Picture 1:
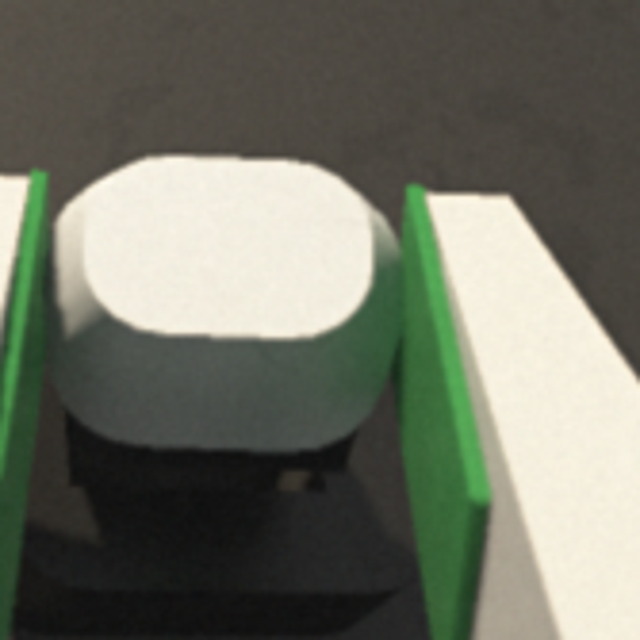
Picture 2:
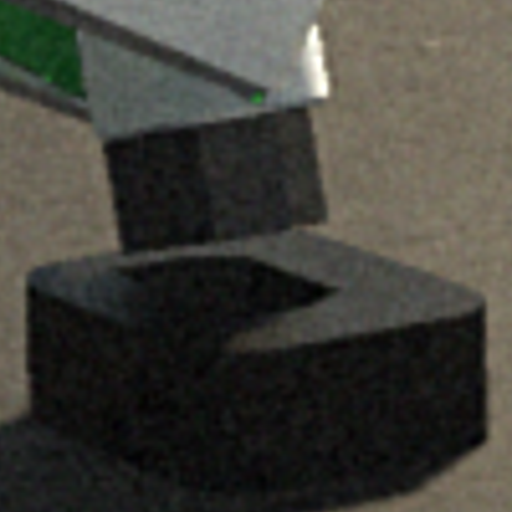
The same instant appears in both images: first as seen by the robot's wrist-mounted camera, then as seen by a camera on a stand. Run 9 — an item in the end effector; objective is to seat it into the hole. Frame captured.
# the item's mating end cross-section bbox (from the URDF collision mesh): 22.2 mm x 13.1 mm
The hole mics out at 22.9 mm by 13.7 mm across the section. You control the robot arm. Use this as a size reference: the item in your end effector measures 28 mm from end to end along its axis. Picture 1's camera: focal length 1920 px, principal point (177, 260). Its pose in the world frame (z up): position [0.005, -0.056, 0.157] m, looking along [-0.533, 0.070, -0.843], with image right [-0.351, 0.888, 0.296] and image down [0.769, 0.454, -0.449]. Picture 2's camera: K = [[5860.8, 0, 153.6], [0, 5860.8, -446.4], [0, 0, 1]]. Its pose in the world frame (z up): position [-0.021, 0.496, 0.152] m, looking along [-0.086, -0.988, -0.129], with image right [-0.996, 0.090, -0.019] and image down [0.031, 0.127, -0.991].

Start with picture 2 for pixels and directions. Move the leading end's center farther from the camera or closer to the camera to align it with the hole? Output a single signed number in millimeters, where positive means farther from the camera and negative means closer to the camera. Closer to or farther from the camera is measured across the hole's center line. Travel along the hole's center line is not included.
0.2
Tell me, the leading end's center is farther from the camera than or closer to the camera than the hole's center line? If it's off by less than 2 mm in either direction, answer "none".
none
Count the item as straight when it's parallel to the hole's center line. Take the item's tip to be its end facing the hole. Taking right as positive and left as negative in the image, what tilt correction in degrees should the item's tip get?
-9°
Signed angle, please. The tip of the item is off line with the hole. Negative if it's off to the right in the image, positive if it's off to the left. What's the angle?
-9°
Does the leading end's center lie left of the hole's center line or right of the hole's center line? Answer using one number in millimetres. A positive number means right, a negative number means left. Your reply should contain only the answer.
0.0
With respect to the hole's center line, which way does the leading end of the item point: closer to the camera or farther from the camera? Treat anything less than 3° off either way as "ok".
closer
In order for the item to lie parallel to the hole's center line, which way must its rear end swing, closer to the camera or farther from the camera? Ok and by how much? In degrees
closer, 13°
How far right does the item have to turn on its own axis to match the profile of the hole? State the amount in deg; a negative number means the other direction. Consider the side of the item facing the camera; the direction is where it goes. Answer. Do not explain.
7
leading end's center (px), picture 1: (211, 394)
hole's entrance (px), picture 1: (193, 413)
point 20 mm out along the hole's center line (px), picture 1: (272, 314)
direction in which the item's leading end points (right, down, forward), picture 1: [-0.03, 0.44, 0.90]
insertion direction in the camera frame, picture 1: [-0.30, 0.45, 0.84]
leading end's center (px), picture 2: (231, 238)
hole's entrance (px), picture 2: (232, 283)
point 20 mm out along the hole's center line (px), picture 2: (228, 74)
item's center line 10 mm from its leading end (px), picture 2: (213, 132)
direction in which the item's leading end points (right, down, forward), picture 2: [0.17, 0.98, -0.10]
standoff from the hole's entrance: 4.4 mm
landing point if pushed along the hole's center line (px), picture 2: (232, 284)
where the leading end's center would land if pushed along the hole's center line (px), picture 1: (195, 414)
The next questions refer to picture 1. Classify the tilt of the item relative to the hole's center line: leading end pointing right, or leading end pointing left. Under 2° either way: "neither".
right
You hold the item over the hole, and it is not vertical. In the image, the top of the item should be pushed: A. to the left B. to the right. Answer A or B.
B
